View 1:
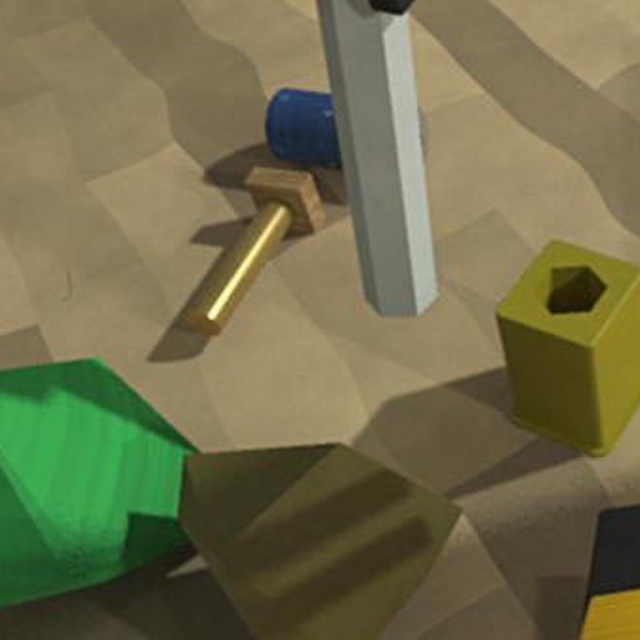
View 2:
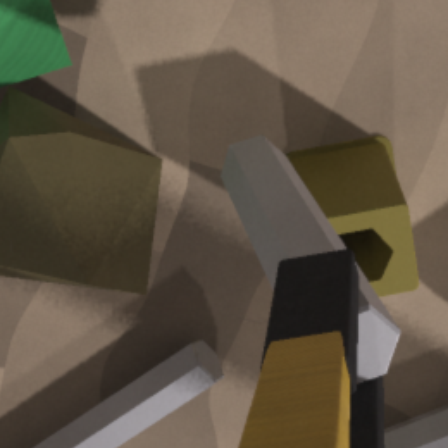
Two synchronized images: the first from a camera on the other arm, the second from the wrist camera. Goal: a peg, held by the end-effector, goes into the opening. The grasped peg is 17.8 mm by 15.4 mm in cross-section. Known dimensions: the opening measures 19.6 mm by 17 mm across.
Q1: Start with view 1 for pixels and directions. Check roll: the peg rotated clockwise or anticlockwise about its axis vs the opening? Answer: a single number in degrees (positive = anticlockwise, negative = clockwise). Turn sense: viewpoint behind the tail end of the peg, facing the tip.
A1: 3
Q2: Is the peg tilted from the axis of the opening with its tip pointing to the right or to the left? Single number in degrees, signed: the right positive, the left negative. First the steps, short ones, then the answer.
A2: Tip at (401, 300)
50 mm back along its center line: (376, 117)
If it were straight, that would be at (349, 138)
The difference has a component of 29.4 px to the right
At about 4.73 px/mm, that's 29.4 / 4.73 = 6.2 mm
Its tail end leans asin(6.2 / 50) = 7° that way, so its tip points to the left
Answer: -7
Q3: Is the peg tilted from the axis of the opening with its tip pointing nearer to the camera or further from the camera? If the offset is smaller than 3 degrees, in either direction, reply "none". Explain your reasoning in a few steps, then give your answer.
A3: If it were straight, the peg would be seen about 46° from end-on
It's seen about 54° from end-on
Its tail end leans 54 - 46 = 8° further from the camera, so its tip points nearer to the camera
Answer: nearer
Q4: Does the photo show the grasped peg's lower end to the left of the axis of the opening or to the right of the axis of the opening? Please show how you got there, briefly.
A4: Tip at (401, 300), opening at (570, 289)
Gap along the axis ≈ 3.4 mm
Pushed straight in, it lands at (404, 309)
Its miss has a component of 166.1 px to the left
Scale that way ≈ 3.94 px/mm
Offset = 166.1 / 3.94 = 42.2 mm
Answer: left
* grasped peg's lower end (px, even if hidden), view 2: (252, 165)
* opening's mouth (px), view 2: (359, 257)
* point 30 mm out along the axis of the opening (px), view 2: (373, 316)
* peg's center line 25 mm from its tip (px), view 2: (274, 203)
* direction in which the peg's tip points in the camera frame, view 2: [-0.29, -0.35, 0.89]
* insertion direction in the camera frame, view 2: [-0.11, -0.39, 0.92]
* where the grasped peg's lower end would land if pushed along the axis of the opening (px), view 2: (252, 159)
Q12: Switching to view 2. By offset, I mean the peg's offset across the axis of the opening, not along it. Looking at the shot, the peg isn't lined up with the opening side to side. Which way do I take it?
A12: Right
